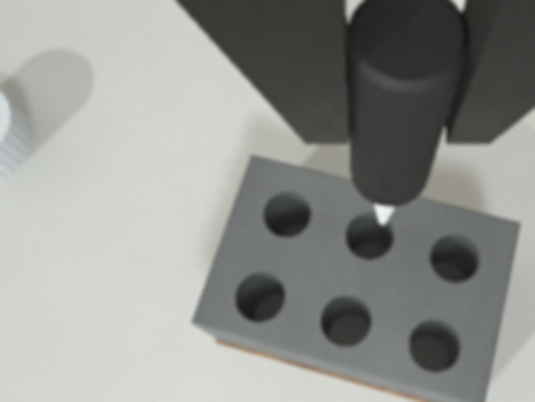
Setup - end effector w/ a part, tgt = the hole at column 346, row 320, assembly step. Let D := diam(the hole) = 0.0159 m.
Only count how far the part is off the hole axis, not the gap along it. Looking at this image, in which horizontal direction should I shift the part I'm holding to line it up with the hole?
To the left.

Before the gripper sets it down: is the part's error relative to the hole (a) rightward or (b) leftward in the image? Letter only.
a

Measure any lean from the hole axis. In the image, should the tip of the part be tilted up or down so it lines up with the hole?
down

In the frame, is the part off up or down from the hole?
up

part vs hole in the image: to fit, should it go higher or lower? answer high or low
low
